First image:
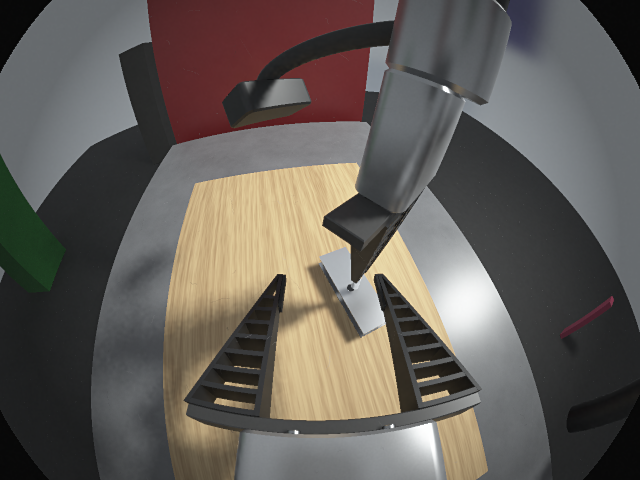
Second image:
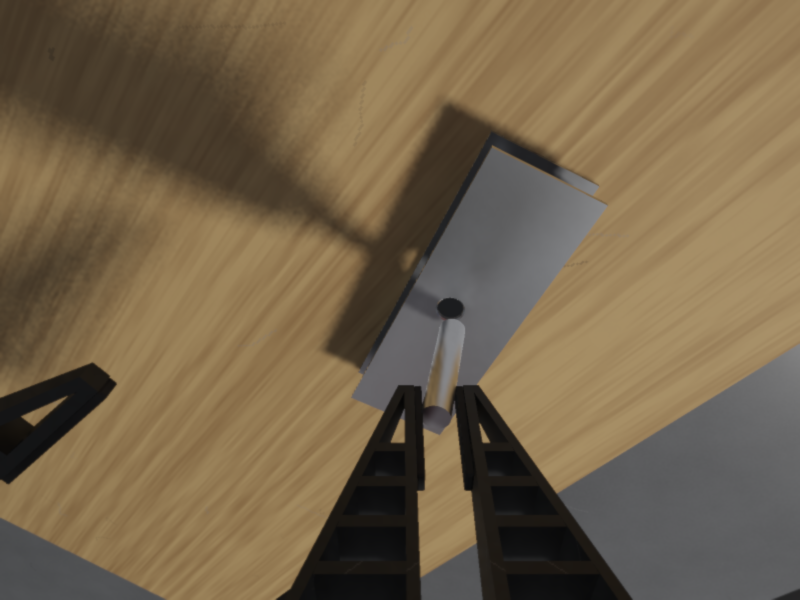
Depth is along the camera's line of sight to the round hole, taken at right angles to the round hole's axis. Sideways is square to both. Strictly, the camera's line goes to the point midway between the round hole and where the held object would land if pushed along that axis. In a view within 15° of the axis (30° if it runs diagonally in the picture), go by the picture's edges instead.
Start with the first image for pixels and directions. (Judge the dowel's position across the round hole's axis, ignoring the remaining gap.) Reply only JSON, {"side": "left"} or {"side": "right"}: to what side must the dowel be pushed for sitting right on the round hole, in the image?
{"side": "left"}
